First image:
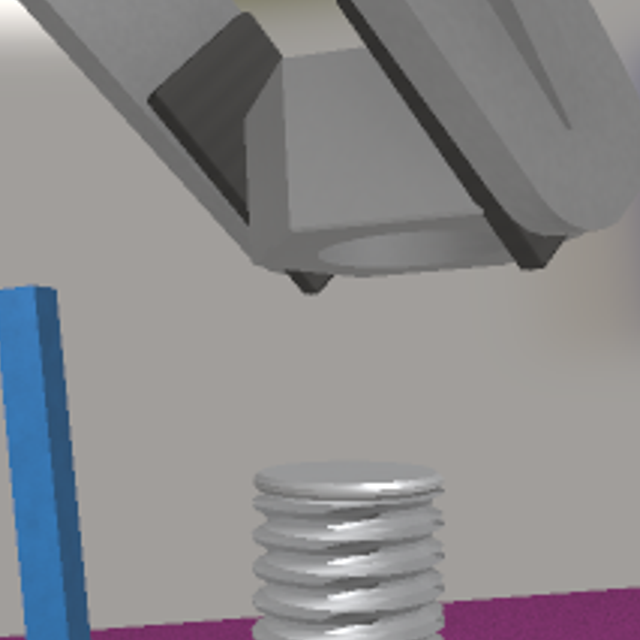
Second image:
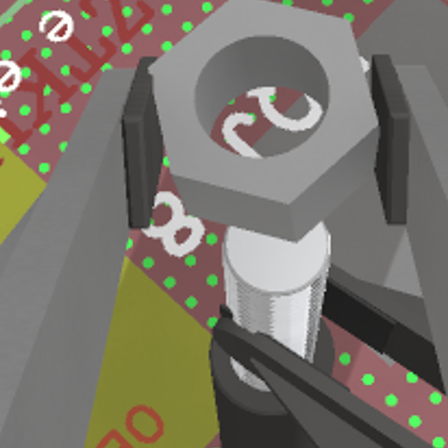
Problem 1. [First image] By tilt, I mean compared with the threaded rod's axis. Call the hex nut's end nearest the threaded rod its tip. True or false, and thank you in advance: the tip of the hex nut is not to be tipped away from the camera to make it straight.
False
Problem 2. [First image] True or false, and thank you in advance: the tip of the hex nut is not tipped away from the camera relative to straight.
True
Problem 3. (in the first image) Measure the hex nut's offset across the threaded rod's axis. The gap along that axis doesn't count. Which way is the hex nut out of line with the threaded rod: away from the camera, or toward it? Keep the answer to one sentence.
It is out of line away from the camera.
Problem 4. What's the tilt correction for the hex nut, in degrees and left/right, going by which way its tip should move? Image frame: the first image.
3° left
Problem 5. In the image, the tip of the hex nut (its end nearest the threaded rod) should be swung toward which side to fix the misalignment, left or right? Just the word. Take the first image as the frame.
left
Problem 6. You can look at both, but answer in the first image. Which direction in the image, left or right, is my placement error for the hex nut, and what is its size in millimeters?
Right, 5 mm
